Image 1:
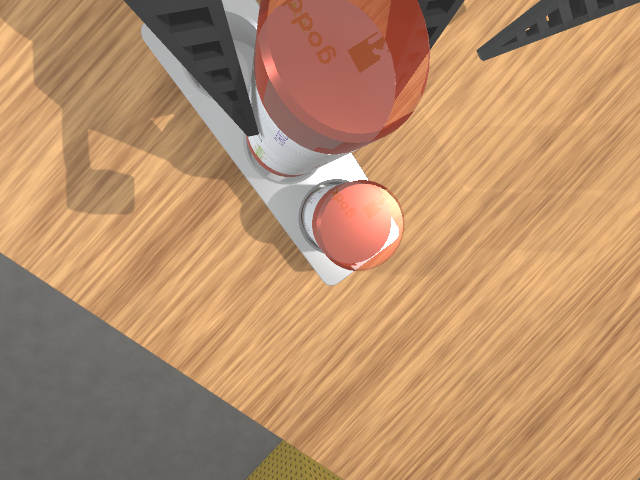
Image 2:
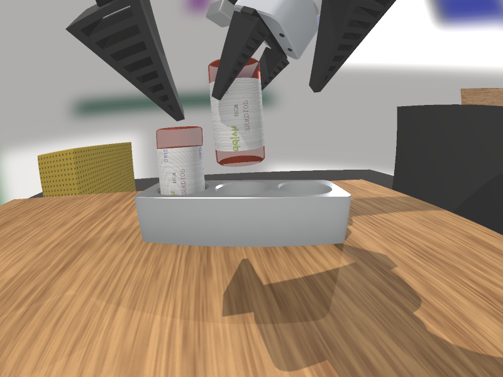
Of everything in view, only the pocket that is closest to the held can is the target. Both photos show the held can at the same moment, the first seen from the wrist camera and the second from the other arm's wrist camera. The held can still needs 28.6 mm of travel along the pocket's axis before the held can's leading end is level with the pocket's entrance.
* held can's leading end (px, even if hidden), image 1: (287, 136)
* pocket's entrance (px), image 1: (285, 142)
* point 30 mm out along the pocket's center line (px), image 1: (286, 133)
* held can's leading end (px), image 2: (240, 160)
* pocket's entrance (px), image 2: (242, 187)
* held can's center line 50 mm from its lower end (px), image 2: (237, 112)
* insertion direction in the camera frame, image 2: [0.01, 0.97, 0.25]
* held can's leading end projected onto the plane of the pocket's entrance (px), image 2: (241, 187)
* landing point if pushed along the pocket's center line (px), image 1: (286, 145)

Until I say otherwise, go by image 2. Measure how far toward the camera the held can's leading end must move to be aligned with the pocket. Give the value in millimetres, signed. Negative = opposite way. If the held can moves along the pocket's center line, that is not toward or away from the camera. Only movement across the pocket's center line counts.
0.6

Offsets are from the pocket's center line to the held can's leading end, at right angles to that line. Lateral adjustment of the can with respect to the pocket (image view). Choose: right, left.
Right

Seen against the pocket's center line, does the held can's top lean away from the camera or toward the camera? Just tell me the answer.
toward

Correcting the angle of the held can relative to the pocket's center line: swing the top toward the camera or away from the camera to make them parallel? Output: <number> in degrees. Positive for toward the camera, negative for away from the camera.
-8

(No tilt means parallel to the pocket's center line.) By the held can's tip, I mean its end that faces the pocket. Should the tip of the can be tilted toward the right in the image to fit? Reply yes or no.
no

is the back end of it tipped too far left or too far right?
left
